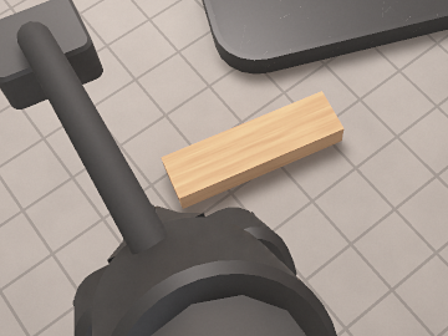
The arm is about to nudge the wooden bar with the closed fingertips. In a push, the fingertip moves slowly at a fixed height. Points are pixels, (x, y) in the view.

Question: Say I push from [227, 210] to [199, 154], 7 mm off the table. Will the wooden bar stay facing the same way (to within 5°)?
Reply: No.
